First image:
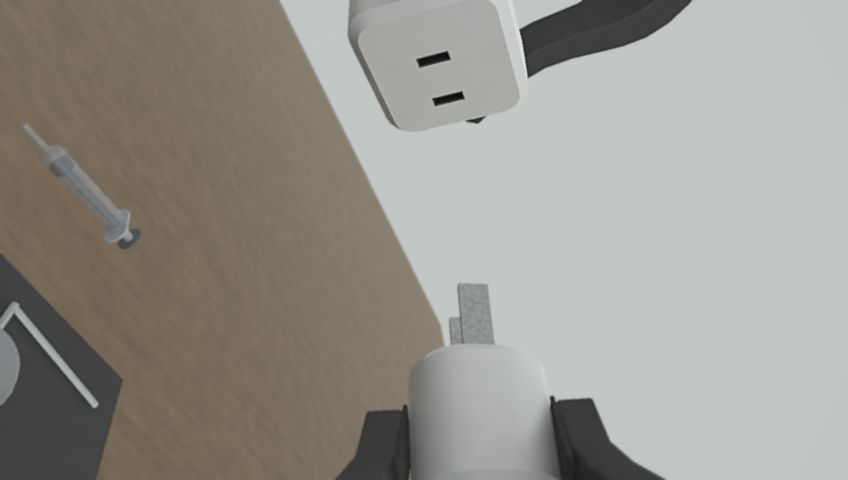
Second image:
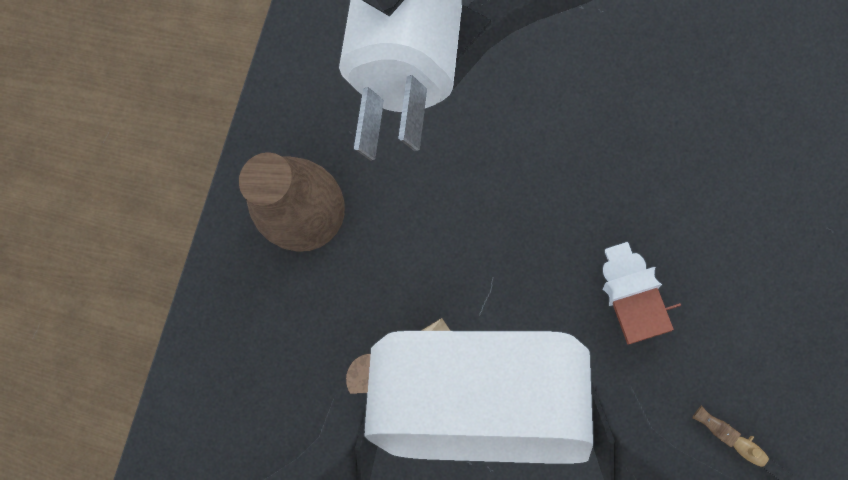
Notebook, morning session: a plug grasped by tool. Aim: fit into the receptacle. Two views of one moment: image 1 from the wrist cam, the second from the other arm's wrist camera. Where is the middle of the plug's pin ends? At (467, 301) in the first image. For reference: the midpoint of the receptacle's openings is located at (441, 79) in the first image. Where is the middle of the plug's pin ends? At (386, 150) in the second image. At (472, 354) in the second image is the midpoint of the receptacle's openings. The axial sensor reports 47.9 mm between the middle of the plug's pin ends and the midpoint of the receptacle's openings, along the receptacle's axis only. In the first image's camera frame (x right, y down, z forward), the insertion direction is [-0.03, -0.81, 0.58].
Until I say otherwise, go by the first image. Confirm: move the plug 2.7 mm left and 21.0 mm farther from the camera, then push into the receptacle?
No. That move goes the wrong way. Tilt the plug's tail end 4° farther from the camera, pivoting on its leading end. Roll it 24° counterclockwise, as seen from its tail end. Move the plug 2.7 mm left and 21.0 mm closer to the camera. Then guide it straight in.

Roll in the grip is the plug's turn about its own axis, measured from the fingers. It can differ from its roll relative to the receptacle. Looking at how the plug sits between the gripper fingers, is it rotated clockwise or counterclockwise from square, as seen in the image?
Clockwise

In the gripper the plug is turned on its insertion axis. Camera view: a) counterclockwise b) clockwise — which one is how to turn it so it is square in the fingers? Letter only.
a
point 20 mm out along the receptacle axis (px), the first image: (444, 142)
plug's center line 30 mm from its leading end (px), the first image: (479, 429)
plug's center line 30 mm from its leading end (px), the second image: (401, 40)
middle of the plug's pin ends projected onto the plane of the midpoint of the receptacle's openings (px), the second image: (369, 356)
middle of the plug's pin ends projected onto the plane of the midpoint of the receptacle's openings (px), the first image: (456, 141)

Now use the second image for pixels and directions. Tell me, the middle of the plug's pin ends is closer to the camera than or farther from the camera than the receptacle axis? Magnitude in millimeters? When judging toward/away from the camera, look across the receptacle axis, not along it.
farther, 5.8 mm

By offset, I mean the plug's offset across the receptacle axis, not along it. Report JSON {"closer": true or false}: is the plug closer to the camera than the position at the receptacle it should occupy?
{"closer": false}
